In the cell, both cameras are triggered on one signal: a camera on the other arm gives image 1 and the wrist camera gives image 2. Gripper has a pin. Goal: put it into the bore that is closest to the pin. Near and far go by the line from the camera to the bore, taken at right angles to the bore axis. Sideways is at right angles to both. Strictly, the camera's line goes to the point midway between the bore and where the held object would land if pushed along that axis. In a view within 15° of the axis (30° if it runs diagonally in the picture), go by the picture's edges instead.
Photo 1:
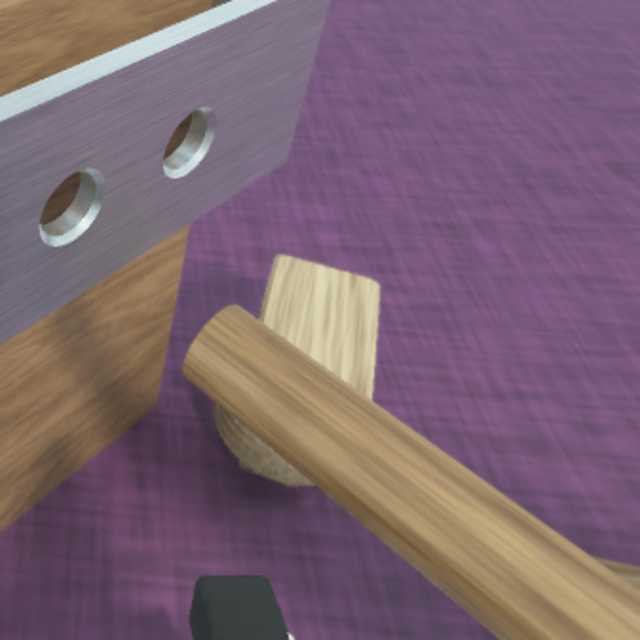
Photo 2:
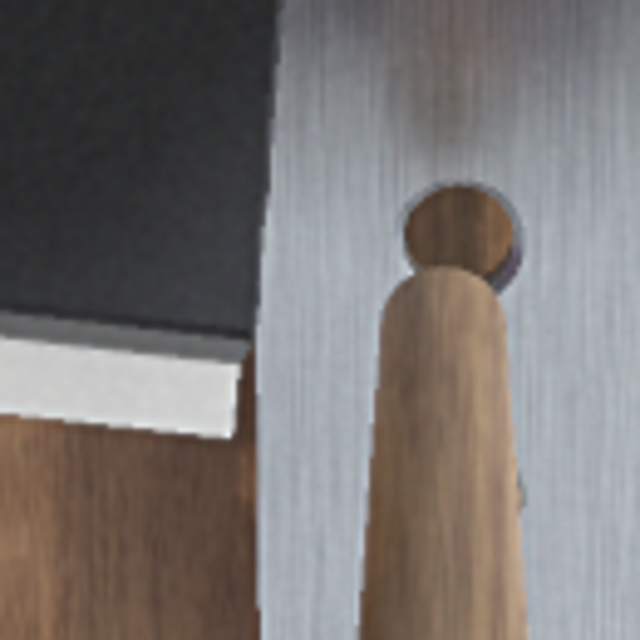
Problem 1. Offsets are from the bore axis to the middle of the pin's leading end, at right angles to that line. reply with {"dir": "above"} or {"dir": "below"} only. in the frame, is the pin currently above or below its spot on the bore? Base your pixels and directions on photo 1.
{"dir": "below"}
